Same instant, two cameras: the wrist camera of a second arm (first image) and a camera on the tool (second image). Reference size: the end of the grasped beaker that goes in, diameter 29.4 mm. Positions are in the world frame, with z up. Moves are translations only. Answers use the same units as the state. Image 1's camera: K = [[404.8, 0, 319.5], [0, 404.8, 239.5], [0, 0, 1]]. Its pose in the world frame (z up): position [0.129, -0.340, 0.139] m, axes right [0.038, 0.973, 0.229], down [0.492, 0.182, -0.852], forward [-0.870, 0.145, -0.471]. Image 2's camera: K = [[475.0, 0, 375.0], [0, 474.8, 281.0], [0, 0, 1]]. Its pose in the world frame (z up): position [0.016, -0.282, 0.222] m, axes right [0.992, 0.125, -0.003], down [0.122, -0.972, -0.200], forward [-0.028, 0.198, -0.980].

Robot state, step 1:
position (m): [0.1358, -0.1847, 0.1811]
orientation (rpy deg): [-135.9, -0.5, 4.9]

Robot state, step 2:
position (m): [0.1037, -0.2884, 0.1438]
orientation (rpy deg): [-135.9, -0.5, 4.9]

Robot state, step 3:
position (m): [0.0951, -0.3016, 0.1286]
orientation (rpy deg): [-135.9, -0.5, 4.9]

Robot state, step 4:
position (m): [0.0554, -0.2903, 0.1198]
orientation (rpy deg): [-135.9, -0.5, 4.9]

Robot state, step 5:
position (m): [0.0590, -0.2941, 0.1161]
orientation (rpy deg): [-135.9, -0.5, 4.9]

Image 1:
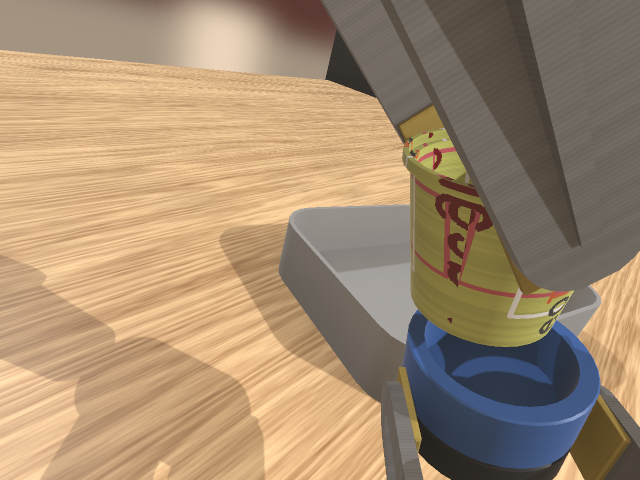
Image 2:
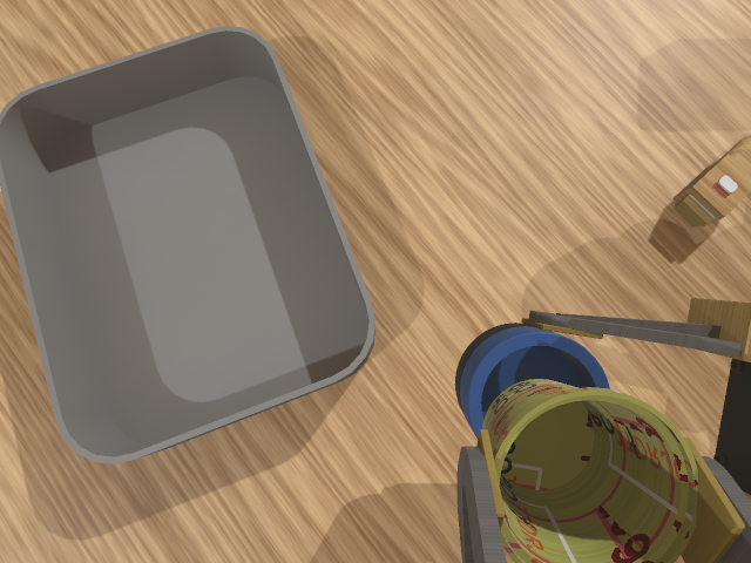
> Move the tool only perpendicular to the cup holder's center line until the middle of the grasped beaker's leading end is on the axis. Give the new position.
[0.0621, -0.2886, 0.1173]
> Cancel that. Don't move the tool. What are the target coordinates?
[0.0590, -0.2941, 0.1161]
